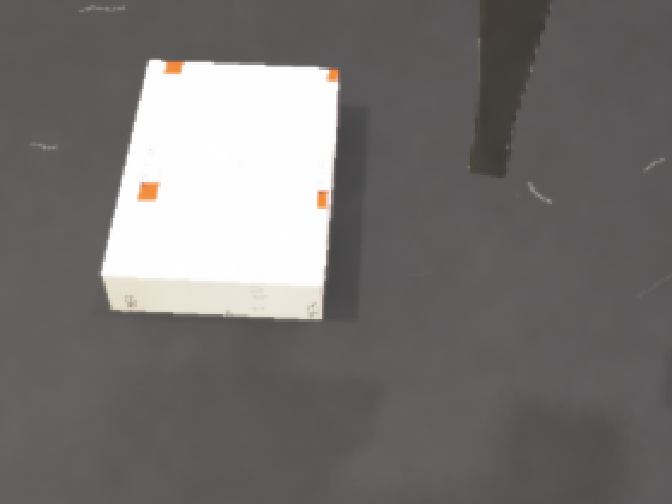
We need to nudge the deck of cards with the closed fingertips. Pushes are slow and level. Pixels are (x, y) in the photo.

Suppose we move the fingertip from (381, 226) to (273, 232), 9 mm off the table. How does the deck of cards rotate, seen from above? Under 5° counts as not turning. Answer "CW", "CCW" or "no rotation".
CW

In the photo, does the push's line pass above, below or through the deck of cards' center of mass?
Below it

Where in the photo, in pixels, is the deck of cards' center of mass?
(231, 183)
